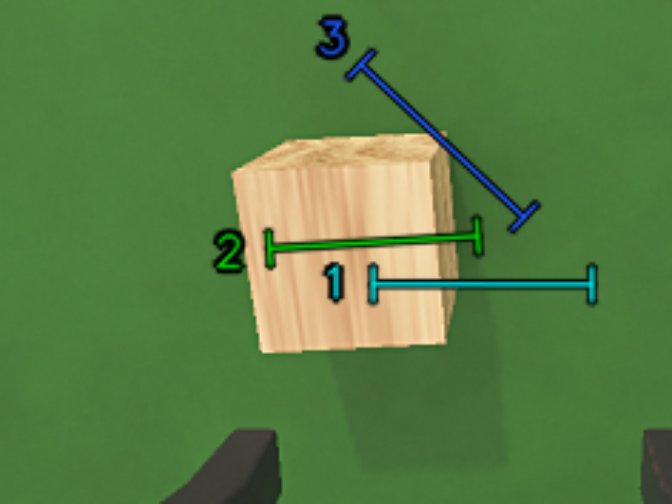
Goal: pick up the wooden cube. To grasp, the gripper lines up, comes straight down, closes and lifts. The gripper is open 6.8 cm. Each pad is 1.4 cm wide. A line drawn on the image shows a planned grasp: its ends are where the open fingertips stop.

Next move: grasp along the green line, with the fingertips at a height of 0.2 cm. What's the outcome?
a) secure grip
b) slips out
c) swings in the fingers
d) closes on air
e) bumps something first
a
